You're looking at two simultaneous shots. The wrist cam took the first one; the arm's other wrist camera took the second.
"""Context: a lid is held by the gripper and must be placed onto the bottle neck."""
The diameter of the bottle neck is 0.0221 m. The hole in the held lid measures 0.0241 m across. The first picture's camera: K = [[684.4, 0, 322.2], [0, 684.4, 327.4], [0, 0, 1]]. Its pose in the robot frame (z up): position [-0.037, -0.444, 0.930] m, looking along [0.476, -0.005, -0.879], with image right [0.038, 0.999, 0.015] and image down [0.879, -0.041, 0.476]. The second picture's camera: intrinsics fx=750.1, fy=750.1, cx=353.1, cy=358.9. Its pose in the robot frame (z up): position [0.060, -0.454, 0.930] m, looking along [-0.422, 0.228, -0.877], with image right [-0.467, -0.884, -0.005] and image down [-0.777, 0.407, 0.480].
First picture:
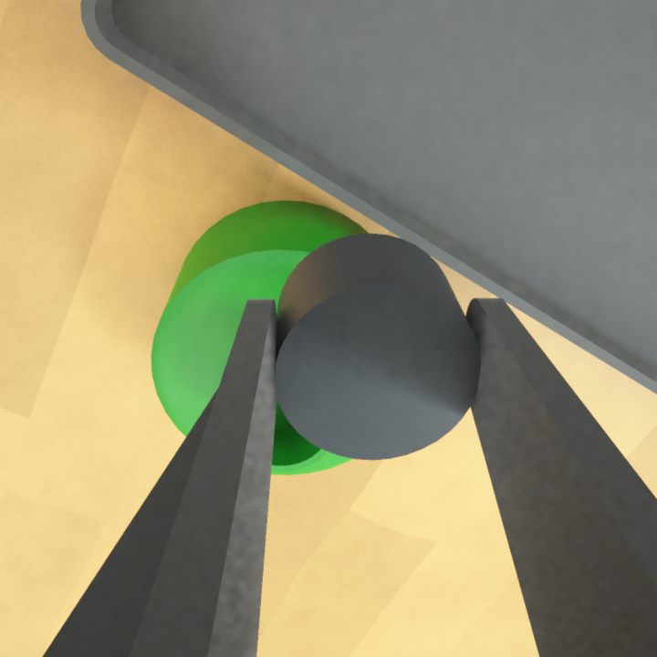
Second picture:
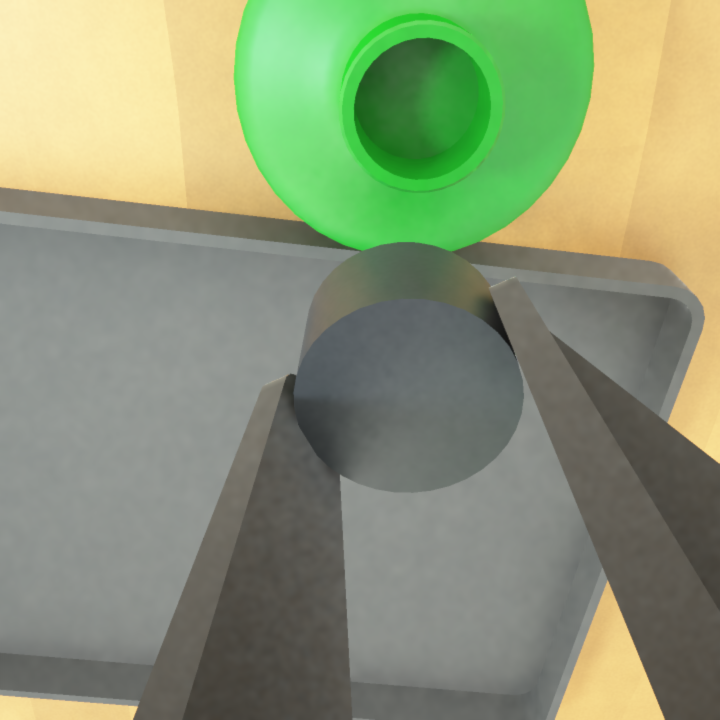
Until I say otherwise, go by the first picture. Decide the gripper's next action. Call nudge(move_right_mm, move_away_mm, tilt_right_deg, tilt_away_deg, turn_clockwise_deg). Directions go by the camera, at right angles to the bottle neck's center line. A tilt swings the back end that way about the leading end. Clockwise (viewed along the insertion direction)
nudge(-14.9, 25.9, -2, 0, 0)

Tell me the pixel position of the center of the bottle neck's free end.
(280, 427)

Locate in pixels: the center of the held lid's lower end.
(365, 315)

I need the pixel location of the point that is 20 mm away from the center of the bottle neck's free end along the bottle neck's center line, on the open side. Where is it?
(275, 503)

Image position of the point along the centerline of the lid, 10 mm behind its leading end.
(371, 347)

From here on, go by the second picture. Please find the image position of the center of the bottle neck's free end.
(422, 111)

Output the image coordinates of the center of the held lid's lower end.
(403, 333)

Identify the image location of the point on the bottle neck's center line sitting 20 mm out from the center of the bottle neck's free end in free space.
(435, 146)

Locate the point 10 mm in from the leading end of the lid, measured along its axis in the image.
(405, 368)

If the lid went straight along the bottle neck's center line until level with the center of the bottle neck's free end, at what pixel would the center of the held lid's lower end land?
(401, 316)

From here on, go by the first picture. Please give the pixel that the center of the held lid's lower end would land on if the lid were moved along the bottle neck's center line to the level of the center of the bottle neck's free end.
(362, 300)
